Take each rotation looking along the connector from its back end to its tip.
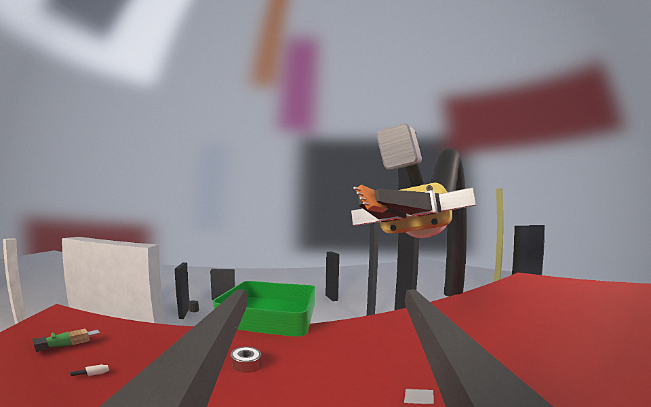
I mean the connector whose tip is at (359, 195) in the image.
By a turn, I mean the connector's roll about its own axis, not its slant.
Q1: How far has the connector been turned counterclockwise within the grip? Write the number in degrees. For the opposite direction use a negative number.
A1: -24
